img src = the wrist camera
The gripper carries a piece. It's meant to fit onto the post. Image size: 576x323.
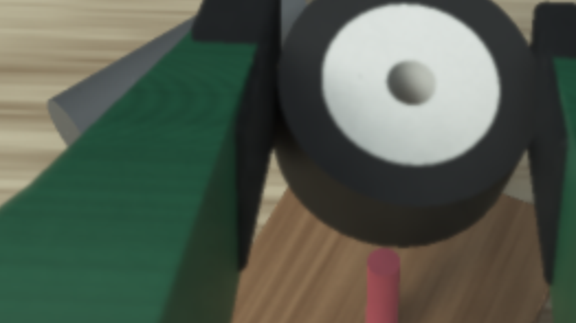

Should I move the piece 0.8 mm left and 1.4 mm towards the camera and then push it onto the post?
No. That move goes the wrong way. Tilt the piece's top 7° left and 13° away from the camera, pivoting on its leading end. Move the piece 0.8 mm left and 1.4 mm away from the camera. Then slide it straight on.
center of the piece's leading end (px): [394, 134]
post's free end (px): [383, 262]
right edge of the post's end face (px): [400, 262]
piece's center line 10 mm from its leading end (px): [405, 99]
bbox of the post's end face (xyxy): [367, 248, 400, 276]
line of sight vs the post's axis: 32°
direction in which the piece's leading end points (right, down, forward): [-0.15, 0.39, 0.91]
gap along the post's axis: 32.2 mm
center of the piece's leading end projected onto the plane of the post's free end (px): [389, 270]
